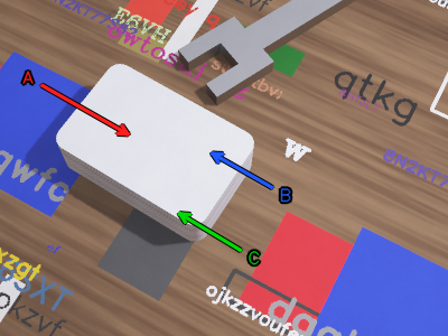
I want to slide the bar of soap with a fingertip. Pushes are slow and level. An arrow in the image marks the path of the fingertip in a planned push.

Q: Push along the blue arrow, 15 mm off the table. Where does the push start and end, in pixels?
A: From (271, 187) to (212, 153)

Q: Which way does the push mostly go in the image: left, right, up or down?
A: left

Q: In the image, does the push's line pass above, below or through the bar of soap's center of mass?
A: Above it

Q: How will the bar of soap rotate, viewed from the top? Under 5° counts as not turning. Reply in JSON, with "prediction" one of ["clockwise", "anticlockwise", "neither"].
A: {"prediction": "anticlockwise"}
